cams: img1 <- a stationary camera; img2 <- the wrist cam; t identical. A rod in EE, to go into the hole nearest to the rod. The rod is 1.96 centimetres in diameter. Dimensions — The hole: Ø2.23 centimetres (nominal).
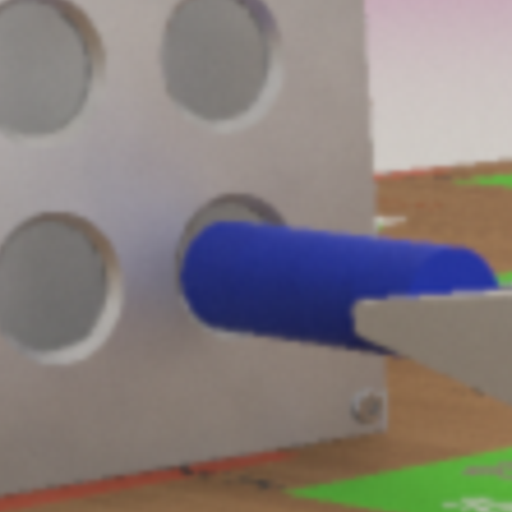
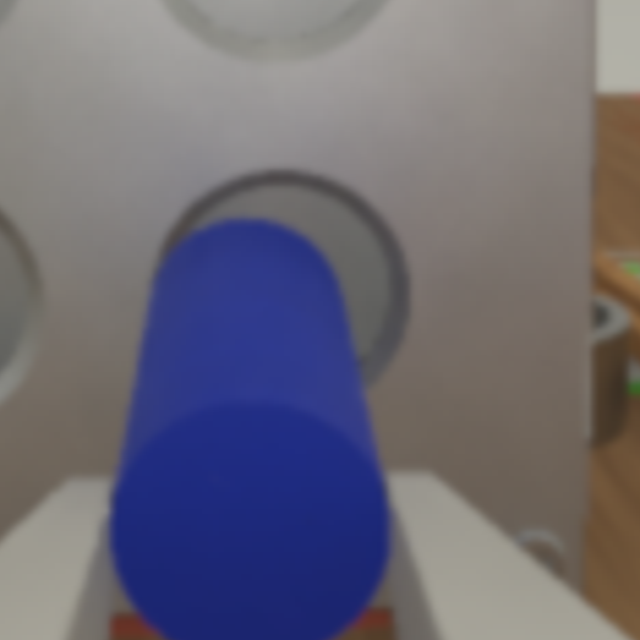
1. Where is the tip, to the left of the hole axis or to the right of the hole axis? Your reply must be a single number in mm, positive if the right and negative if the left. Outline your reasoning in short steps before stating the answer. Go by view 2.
Tip at (246,313), hole at (280,298)
Gap along the axis ≈ 1.9 mm
Pushed straight in, it lands at (246,309)
Its miss has a component of 34.8 px to the left
Scale that way ≈ 9.98 px/mm
Offset = 34.8 / 9.98 = 3.5 mm
Answer: -3.5

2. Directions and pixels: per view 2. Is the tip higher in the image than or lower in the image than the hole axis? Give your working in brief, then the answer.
Tip at (246,313), hole at (280,298)
Gap along the axis ≈ 1.9 mm
Pushed straight in, it lands at (246,309)
Its miss has a component of 10.9 px toward the bottom of the picture
Scale that way ≈ 9.68 px/mm
Offset = 10.9 / 9.68 = 1.1 mm
Answer: lower
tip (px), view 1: (227,275)
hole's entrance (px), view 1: (237,266)
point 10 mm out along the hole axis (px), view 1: (271,271)
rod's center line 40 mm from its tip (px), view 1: (368,294)
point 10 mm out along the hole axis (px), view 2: (283,323)
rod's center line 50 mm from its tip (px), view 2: (249,476)
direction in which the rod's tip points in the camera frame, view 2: [0.00, -0.20, 0.98]
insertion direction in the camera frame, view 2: [0.00, -0.21, 0.98]
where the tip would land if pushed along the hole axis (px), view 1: (221,274)
